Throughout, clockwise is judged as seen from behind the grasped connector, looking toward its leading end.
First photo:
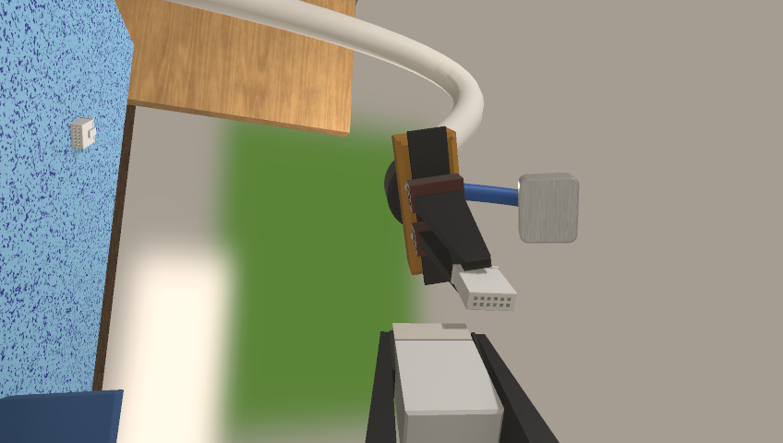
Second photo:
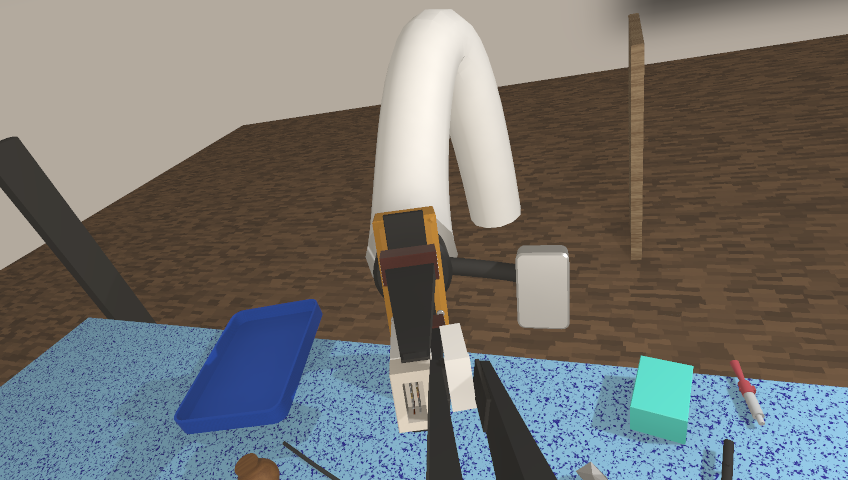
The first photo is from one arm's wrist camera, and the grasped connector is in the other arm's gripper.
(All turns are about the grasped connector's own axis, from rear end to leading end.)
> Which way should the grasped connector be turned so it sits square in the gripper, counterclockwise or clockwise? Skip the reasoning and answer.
clockwise

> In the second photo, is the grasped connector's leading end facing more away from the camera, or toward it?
away
